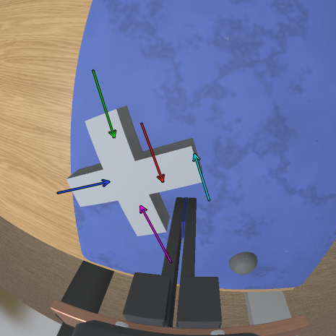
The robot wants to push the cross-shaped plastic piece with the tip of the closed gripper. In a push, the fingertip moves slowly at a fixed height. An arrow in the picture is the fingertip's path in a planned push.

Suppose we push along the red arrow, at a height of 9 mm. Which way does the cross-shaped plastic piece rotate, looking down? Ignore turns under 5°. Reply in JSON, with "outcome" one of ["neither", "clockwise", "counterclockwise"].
{"outcome": "clockwise"}
